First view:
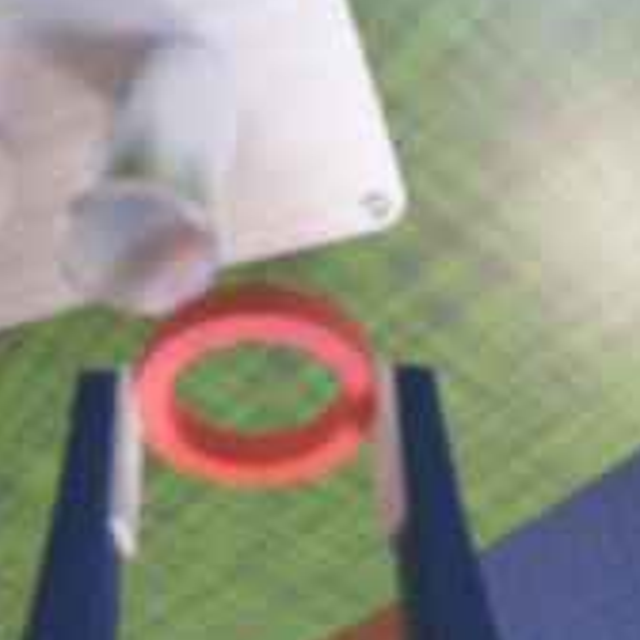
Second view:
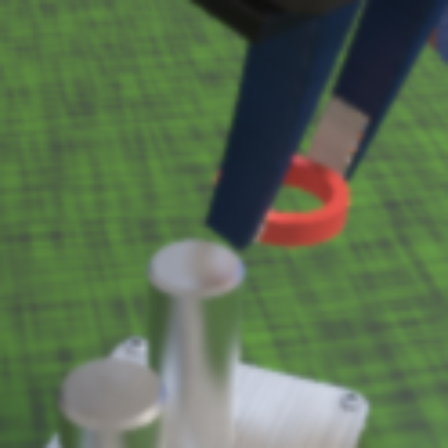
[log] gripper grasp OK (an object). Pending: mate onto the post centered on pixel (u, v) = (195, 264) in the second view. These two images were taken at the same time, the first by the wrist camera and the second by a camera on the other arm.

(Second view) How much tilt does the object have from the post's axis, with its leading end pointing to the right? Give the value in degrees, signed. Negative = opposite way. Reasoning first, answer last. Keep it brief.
Leading end at (279, 210)
10 mm back along its center line: (284, 175)
If it were straight, that would be at (281, 175)
The difference has a component of 2.7 px to the right
At about 4.12 px/mm, that's 2.7 / 4.12 = 0.7 mm
Its back end leans asin(0.7 / 10) = 4° that way, so its leading end points to the left
Answer: -4
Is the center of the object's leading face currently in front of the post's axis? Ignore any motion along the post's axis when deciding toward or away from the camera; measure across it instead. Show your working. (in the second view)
The second view: leading end at (279, 210), post at (195, 264)
The first view: leading end at (255, 372), post at (134, 255)
Let g be the gap along the axis, d the offset away from the second view's camera, and s the offset to the right in the second view
s ≈ 20.0 mm
In the second view it looks 13.8 mm out along the axis: 0.82 g + 0.57 d - 0.02 s = 13.8
In the first view it looks 11.7 mm out along the axis: 0.58 g - 0.66 d + 0.49 s = 11.7
Solving: g = 12.0 mm, d = 7.7 mm
Answer: no
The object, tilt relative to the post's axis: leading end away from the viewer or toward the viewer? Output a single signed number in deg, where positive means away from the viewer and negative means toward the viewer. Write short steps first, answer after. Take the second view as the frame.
If it were straight, the object would be seen about 58° from end-on
It's seen about 59° from end-on
Its back end leans 59 - 58 = 1° away from the viewer, so its leading end points toward the viewer
Answer: -1
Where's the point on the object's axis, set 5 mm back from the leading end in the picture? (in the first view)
(256, 397)
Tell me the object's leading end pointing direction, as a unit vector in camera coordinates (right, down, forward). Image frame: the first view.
[0.00, -0.75, 0.67]
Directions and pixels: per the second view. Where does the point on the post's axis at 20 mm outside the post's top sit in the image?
(197, 195)
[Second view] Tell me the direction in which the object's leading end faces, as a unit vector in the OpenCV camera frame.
[-0.06, 0.86, 0.50]
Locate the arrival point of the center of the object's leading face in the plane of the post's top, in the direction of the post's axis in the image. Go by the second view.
(276, 250)
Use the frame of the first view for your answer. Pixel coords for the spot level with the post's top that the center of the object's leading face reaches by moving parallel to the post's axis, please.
(259, 320)
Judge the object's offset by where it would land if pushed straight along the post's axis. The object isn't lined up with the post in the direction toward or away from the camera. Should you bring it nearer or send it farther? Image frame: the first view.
Nearer
